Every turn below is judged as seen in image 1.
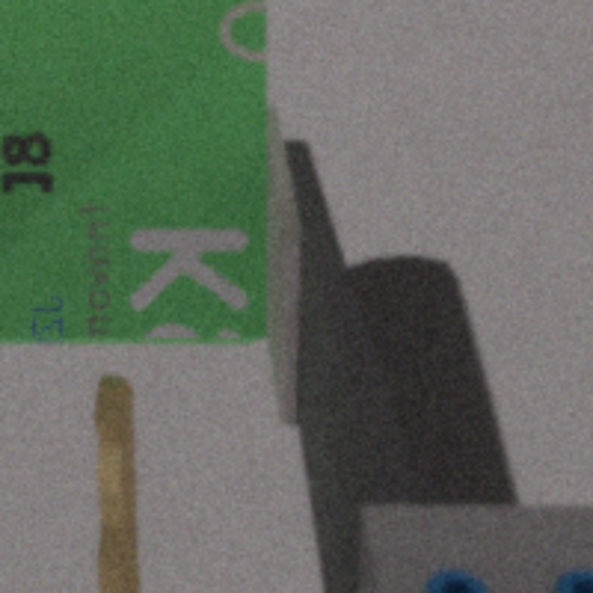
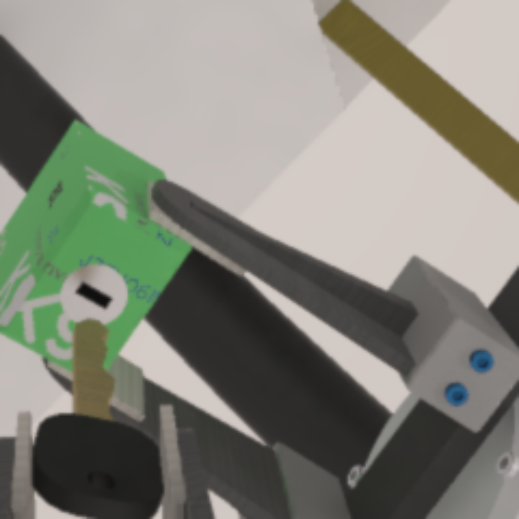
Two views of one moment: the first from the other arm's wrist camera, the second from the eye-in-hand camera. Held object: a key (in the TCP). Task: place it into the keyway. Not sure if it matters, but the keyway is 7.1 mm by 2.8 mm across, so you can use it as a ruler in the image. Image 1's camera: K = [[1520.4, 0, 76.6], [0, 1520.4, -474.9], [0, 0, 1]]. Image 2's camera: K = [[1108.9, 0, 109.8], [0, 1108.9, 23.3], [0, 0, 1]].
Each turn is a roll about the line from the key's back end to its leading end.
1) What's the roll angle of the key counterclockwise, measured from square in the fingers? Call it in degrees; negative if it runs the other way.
16
